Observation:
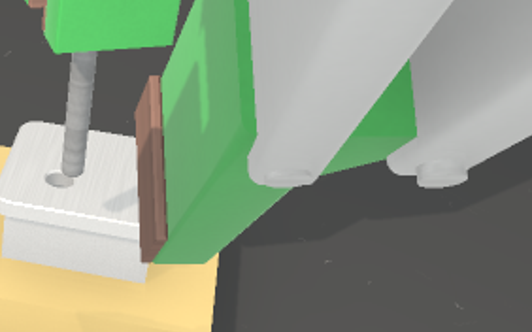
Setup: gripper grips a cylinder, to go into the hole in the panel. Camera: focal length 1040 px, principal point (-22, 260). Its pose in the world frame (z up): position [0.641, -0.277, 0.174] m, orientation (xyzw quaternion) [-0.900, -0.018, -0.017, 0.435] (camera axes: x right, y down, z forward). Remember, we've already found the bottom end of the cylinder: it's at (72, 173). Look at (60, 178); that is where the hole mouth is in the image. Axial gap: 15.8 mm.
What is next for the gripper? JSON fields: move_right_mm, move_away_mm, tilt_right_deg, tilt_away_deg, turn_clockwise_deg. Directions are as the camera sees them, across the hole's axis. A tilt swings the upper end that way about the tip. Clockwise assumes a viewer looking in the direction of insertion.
{"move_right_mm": -2.6, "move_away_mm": 21.2, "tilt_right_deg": 1, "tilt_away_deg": 0, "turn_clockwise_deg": 0}

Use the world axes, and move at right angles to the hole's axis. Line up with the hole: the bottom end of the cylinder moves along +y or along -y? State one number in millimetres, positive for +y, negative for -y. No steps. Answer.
21.4

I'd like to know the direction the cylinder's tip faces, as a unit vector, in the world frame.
[0.02, 0.00, -1.00]

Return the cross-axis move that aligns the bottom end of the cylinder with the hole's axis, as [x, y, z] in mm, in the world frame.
[-0.2, 21.4, 0.0]

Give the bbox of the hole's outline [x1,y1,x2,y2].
[46, 170, 74, 186]

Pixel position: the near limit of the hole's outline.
(59, 186)

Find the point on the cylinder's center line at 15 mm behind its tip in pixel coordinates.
(78, 114)

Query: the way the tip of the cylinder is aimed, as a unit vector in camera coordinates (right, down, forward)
[-0.03, 0.78, 0.62]

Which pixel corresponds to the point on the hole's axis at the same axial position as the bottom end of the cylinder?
(66, 123)

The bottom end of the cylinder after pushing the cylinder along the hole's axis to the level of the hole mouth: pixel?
(65, 230)
